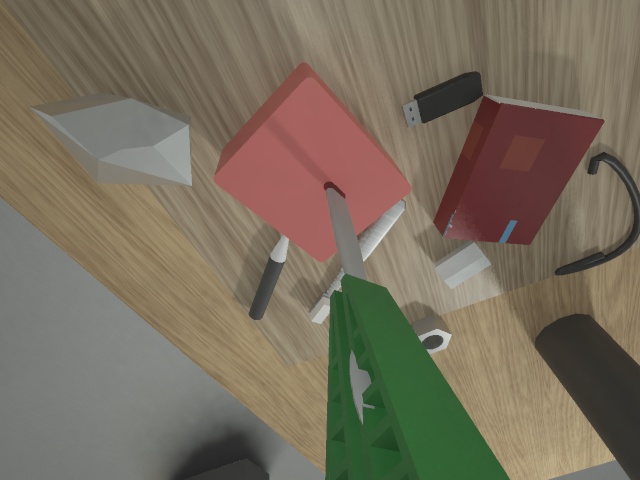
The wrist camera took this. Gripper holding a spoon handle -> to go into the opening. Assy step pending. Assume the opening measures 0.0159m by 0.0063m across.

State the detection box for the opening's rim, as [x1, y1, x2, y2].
[323, 181, 345, 201]
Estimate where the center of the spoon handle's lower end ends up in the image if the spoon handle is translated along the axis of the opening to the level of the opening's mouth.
(334,191)
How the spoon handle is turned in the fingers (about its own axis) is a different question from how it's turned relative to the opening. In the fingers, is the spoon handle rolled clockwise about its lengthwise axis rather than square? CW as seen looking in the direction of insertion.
Yes
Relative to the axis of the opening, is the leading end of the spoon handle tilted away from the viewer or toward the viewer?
Away
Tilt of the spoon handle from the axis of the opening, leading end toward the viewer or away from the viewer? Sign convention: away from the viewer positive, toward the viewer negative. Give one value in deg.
2
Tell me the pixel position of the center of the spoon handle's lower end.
(335,194)
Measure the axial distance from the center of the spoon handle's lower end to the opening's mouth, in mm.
3
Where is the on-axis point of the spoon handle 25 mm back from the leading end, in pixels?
(340,216)
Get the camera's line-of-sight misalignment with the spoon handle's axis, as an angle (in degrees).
27
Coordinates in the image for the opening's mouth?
(334,191)
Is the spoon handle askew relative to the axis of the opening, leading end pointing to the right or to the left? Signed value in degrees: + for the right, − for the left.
1
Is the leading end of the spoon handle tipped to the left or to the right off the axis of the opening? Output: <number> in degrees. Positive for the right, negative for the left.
1
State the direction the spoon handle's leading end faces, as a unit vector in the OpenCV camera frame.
[-0.08, -0.55, 0.83]
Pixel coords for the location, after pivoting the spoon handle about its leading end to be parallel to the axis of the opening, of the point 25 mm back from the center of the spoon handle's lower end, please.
(342,217)
